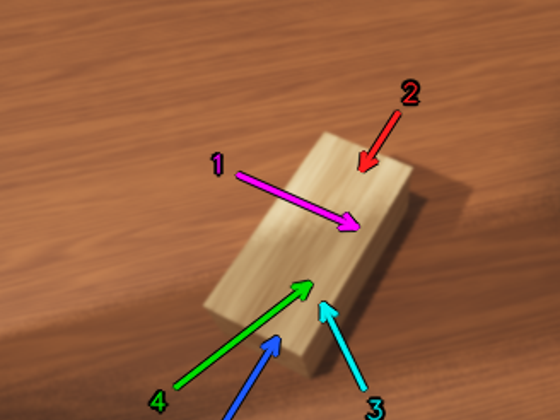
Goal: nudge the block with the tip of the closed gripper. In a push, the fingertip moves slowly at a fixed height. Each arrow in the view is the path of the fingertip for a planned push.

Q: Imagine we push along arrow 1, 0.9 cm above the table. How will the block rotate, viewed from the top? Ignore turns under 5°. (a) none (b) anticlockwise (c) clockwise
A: c
